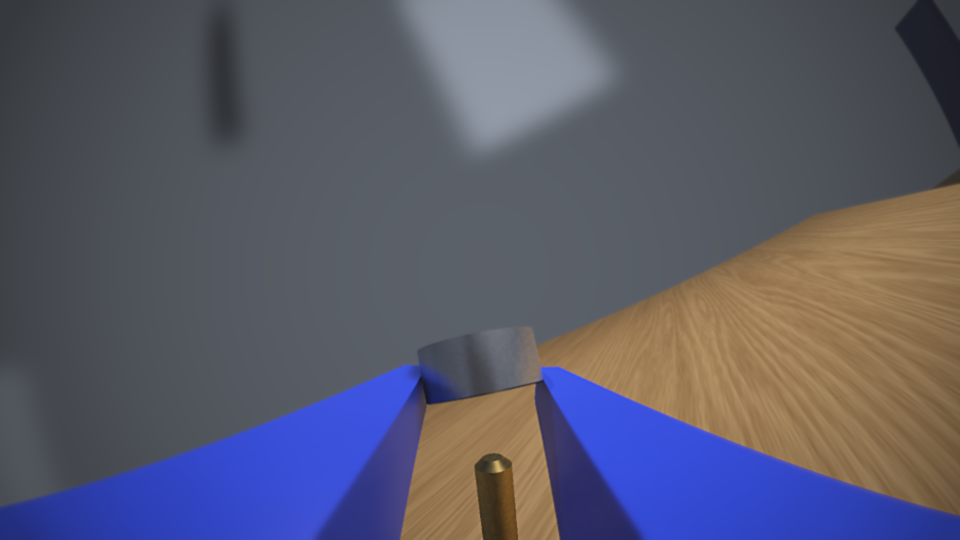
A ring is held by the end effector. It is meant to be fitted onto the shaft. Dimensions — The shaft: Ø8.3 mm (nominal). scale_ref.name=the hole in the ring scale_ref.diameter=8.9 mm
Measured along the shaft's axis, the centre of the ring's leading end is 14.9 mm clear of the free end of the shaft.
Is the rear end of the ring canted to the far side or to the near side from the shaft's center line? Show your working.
If it were straight, the ring would be seen about 75° from end-on
It's seen about 89° from end-on
Its rear end leans 89 - 75 = 14° to the far side, so its leading end points to the near side
So: Far side
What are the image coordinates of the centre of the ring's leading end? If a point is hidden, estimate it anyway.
(485, 394)
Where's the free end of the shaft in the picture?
(492, 457)
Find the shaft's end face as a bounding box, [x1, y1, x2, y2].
[482, 453, 502, 461]
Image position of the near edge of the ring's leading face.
(483, 395)
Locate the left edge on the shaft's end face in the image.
(482, 458)
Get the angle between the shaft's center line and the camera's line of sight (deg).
66
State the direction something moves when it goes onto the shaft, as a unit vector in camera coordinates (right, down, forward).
[0.09, 0.99, -0.06]
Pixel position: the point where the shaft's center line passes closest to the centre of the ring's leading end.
(486, 394)
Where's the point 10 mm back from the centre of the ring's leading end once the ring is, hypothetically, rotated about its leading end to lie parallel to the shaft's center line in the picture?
(481, 347)
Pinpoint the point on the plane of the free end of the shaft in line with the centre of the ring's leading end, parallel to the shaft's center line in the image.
(491, 457)
